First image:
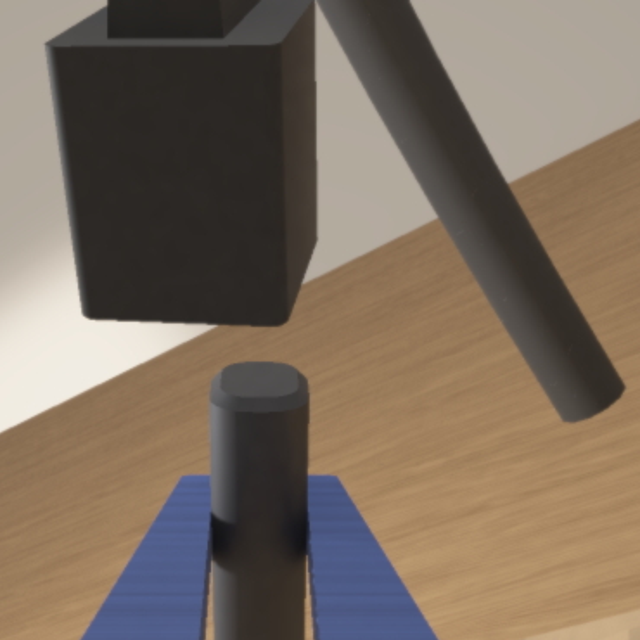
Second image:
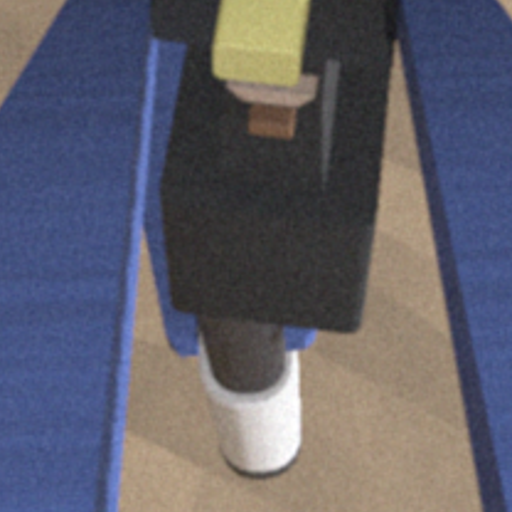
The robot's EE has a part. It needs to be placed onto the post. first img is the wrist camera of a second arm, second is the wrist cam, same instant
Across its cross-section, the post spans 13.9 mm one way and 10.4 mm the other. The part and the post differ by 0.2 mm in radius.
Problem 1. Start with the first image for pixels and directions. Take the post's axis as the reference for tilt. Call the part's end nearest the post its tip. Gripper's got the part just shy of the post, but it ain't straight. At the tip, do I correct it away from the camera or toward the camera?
Toward
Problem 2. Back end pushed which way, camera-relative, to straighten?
Away from the camera.
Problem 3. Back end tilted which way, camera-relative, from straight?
Toward the camera.
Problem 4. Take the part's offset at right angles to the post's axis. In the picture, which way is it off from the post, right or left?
left
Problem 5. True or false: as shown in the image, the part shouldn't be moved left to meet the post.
True
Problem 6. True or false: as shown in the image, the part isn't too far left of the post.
False
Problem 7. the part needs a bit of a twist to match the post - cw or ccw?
ccw
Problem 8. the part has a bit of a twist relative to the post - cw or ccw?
cw
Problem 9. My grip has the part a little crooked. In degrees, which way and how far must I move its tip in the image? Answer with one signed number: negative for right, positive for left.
2.5°
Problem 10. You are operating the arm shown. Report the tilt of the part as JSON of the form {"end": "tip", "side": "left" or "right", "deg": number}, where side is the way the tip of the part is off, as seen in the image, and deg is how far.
{"end": "tip", "side": "right", "deg": 2.5}
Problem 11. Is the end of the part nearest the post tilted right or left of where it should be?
right
